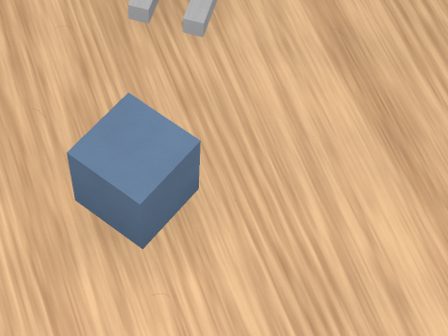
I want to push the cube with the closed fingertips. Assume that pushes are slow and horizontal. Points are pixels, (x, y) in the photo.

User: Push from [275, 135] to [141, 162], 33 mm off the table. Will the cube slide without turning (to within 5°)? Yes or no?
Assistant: No
